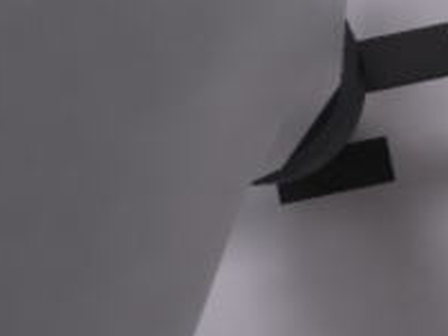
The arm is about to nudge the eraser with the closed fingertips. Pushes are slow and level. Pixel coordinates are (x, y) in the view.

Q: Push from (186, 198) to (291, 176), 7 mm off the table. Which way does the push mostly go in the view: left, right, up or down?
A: right

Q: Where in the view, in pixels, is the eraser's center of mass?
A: (334, 170)

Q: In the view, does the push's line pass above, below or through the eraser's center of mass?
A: Through it

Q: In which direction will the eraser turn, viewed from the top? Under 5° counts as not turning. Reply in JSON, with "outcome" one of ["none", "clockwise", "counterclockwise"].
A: {"outcome": "none"}
